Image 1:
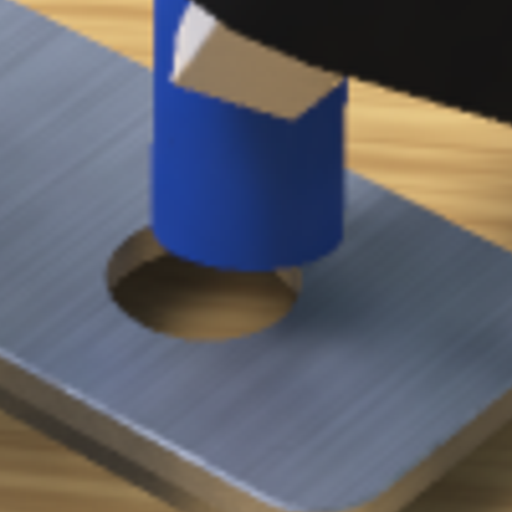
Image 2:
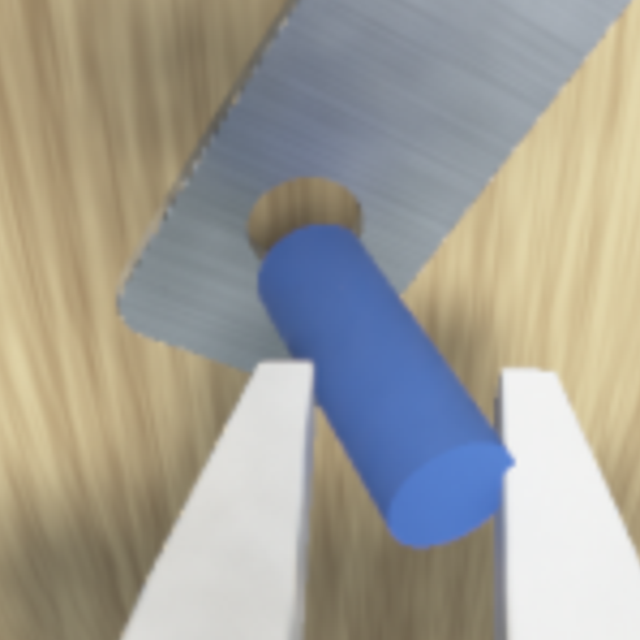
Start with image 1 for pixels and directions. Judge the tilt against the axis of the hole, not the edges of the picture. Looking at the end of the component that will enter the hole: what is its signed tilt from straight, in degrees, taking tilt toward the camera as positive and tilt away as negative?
13°

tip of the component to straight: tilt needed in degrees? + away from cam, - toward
+13°

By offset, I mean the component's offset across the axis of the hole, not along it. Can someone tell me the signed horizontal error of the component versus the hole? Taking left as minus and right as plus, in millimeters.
+3.8 mm

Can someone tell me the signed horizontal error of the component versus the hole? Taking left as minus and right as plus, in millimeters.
+3.8 mm
